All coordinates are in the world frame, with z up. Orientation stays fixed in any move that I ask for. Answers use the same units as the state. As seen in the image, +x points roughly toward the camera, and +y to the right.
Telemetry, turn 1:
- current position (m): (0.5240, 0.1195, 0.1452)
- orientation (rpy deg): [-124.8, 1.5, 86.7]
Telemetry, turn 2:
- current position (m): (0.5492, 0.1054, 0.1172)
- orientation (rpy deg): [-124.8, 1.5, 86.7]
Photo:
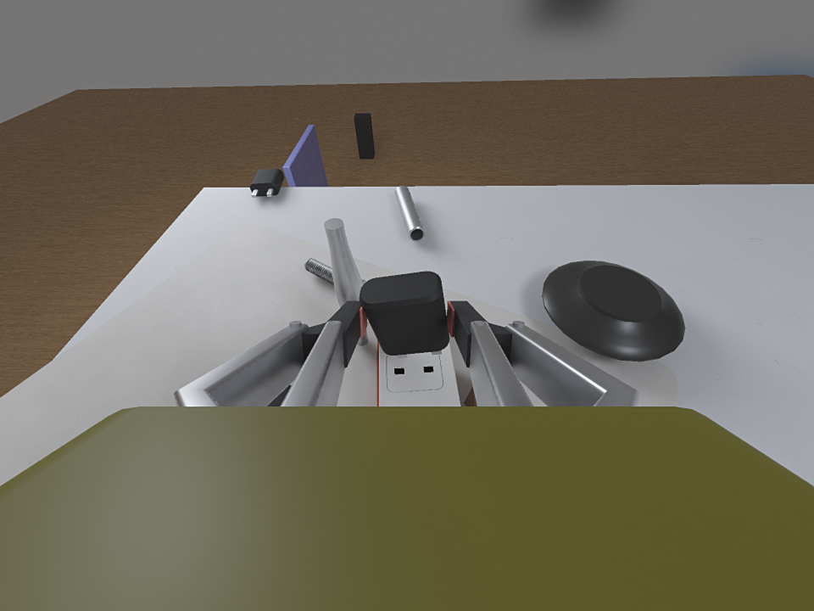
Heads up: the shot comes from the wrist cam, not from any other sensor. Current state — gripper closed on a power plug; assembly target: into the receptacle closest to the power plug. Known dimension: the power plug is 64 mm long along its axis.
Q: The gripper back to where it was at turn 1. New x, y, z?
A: (0.5240, 0.1195, 0.1452)

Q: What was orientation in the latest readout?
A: [-124.8, 1.5, 86.7]

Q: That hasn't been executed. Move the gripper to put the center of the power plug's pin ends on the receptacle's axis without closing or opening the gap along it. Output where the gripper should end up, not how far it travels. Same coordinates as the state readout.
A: (0.5394, 0.1021, 0.1172)
